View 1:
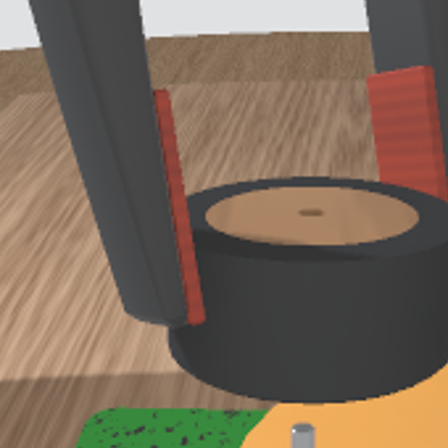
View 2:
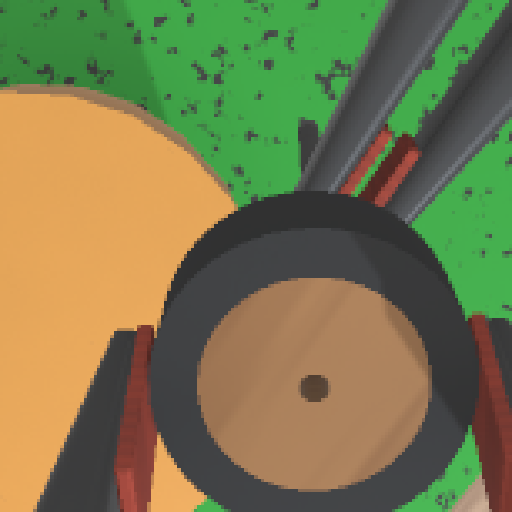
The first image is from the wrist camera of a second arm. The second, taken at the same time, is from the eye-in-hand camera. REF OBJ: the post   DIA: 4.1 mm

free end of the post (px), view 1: (303, 427)
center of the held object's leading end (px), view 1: (311, 339)
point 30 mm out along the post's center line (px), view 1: (304, 258)
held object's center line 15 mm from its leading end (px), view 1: (311, 253)
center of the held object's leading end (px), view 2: (310, 333)
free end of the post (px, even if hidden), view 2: (325, 291)
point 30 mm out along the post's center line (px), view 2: (332, 357)
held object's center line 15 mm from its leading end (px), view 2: (313, 369)
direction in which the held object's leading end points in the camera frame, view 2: [-0.01, -0.24, 0.97]
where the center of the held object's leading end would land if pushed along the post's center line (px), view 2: (308, 302)
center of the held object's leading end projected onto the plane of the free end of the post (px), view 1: (310, 418)
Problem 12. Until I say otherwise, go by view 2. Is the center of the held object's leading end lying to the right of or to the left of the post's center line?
left
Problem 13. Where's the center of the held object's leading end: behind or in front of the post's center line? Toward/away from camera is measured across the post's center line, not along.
behind
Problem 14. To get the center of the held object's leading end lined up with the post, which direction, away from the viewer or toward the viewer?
toward
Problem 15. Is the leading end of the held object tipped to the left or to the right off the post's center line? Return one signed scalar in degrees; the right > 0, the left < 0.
-0.3
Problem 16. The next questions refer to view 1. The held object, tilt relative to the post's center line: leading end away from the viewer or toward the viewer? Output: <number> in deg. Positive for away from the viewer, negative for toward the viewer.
0.1
